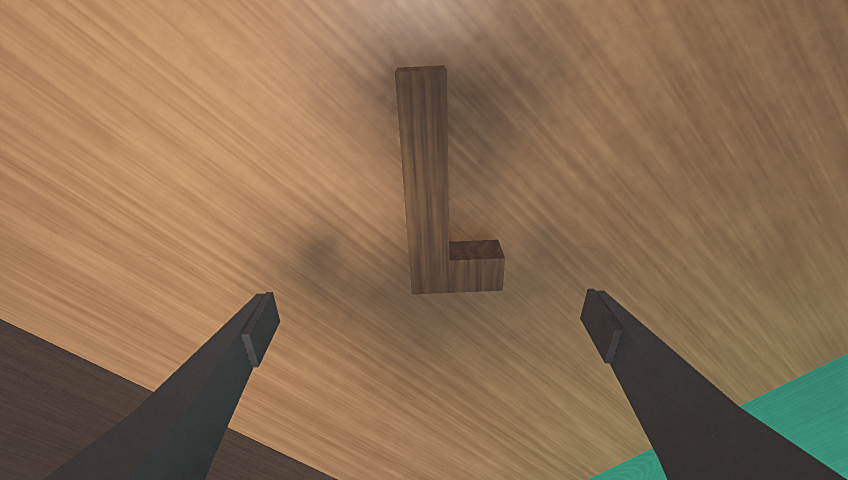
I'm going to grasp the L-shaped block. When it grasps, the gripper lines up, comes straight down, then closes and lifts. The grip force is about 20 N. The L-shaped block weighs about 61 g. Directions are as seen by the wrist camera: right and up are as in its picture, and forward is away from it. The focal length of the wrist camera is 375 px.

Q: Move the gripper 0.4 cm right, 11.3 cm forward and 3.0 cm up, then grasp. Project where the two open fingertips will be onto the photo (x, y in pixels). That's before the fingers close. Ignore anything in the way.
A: (355, 226) and (513, 225)

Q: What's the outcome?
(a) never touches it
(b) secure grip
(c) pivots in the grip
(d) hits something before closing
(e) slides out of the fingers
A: b
